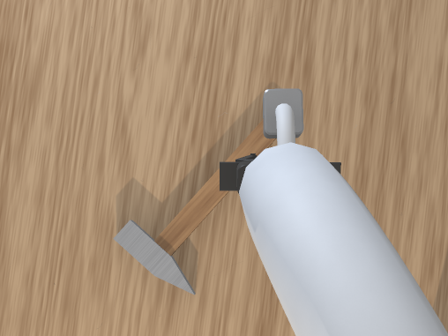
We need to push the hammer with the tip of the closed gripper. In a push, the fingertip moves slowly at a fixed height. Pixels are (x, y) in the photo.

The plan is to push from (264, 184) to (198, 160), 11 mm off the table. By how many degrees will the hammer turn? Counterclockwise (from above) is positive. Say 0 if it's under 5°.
29
